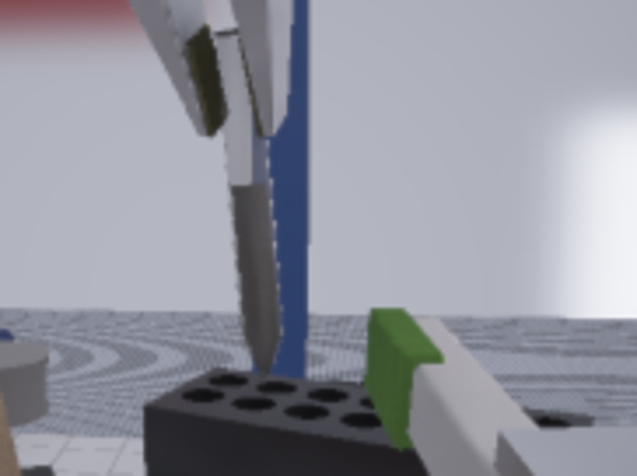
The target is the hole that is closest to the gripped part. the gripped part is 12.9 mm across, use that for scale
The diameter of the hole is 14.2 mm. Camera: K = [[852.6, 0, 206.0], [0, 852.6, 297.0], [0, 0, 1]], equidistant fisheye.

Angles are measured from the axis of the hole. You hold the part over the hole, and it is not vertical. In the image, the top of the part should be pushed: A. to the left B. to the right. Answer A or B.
B
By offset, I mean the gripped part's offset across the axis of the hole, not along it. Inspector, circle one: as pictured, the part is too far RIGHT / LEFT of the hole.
Right
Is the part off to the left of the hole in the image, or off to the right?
It's off to the right.
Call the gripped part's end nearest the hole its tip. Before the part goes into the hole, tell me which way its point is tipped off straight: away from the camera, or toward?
Toward
